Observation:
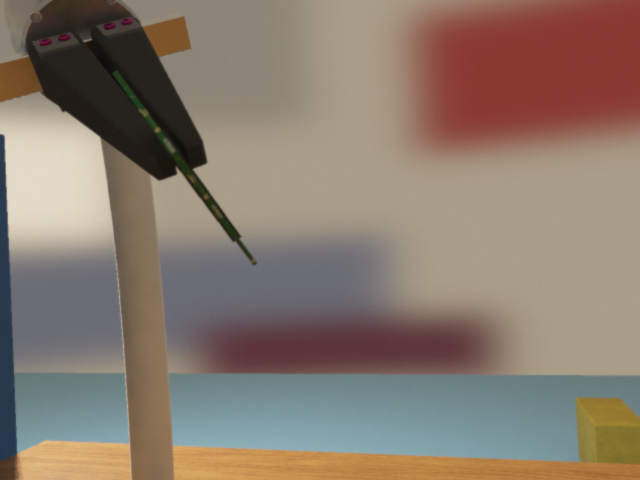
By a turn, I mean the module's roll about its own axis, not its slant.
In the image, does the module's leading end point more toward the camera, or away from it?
Toward
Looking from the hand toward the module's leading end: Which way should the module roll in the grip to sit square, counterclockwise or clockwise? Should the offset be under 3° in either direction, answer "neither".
Counterclockwise
